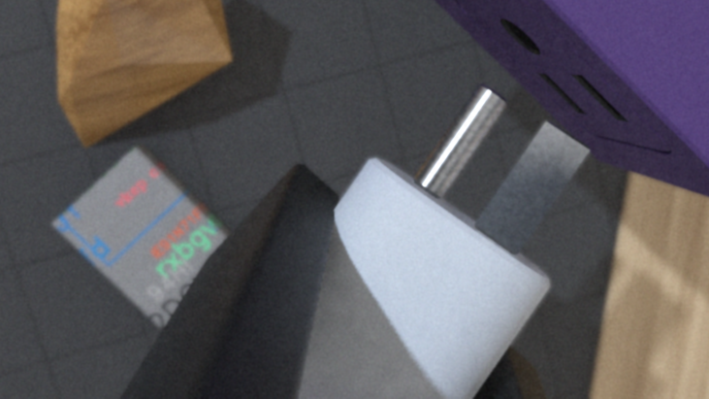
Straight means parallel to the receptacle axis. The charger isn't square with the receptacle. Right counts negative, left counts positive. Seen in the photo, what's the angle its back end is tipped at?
-8°
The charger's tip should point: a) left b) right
b
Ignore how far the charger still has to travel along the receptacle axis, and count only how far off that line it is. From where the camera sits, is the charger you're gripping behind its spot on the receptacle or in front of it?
Behind
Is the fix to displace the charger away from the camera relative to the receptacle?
No
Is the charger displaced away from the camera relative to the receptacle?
Yes
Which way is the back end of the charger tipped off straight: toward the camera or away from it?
The back end is tipped away from the camera.
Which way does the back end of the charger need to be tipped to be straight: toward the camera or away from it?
The back end needs to be tipped toward the camera.
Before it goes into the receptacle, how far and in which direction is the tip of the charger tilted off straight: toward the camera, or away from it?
2° toward the camera
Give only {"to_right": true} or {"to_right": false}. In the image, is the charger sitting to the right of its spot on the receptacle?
{"to_right": true}
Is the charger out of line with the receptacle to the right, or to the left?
right
